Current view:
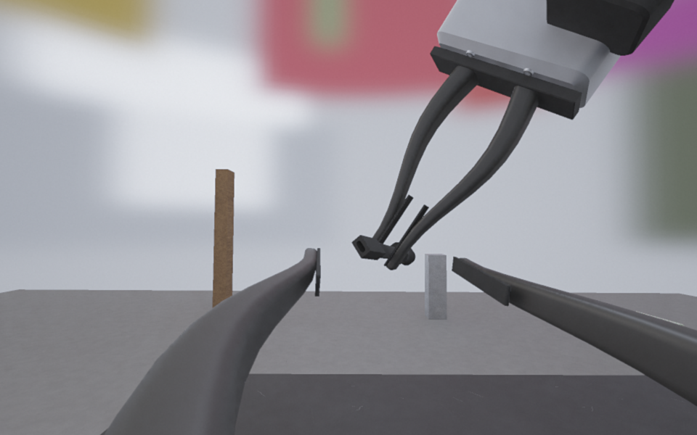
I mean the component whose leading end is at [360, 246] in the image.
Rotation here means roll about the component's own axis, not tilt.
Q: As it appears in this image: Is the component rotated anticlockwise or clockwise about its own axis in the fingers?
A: clockwise

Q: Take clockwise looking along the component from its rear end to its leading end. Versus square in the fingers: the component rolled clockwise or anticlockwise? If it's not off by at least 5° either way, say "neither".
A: anticlockwise

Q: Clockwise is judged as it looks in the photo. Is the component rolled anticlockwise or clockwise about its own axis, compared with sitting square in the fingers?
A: clockwise
